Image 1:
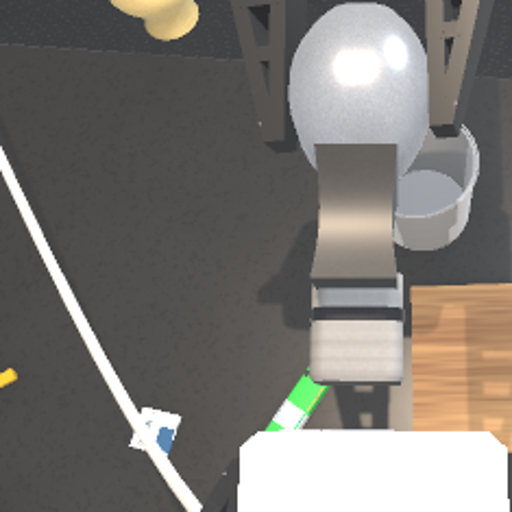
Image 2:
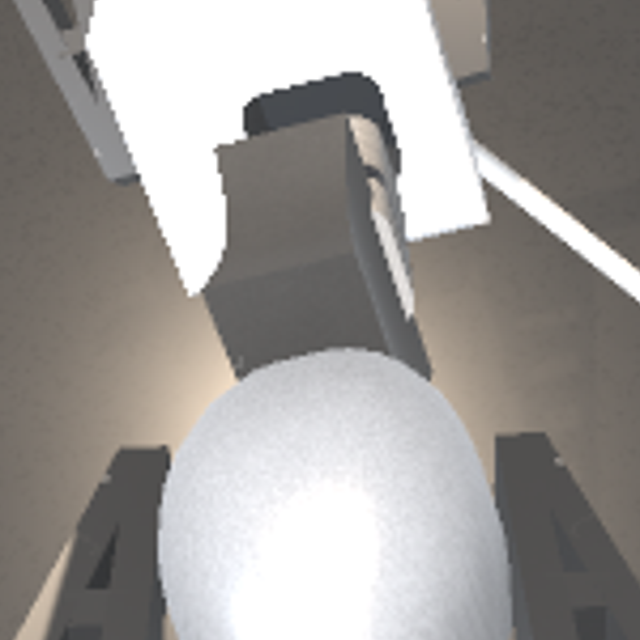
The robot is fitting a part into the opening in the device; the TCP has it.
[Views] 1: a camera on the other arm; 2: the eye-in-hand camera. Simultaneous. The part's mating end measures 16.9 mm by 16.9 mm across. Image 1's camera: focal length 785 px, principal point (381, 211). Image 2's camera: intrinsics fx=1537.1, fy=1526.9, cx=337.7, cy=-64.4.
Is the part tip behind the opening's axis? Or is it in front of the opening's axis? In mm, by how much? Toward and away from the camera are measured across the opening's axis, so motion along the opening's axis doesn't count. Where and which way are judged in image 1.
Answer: behind, 0.1 mm
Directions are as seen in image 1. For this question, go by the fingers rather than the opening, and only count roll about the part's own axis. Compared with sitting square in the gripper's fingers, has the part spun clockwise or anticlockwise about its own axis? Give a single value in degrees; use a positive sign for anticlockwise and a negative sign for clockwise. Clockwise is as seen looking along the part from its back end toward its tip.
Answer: 15
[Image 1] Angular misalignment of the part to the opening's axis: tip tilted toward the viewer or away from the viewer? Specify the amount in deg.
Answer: 0°
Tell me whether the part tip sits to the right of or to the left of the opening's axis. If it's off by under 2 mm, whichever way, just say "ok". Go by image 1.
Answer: ok
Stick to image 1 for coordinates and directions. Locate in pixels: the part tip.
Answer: (357, 383)
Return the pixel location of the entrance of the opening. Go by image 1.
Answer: (357, 431)
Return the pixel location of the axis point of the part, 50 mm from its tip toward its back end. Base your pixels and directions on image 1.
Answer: (360, 131)
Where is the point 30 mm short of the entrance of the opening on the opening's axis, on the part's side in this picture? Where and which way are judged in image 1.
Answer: (359, 269)
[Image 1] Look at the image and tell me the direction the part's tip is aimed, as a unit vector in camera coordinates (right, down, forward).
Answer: [0.00, 0.96, -0.27]
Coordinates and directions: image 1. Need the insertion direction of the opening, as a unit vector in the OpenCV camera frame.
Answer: [0.00, 0.96, -0.26]
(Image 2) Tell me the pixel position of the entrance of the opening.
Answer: (322, 141)
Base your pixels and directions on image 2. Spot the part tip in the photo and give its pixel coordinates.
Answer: (324, 180)
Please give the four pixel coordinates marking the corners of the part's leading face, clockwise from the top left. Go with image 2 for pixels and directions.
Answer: (241, 143), (370, 110), (405, 216), (279, 247)
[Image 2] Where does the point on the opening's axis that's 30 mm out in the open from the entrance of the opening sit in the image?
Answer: (327, 291)
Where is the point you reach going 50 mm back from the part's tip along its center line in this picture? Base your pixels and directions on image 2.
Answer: (334, 491)
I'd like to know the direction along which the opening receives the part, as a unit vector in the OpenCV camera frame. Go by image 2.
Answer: [-0.03, -0.42, 0.91]
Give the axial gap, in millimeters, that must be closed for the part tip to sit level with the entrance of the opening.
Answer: 8.6 mm
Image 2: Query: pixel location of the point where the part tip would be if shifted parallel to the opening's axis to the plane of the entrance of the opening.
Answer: (323, 142)
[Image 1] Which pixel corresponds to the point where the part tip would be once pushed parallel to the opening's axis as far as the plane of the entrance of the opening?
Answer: (357, 431)
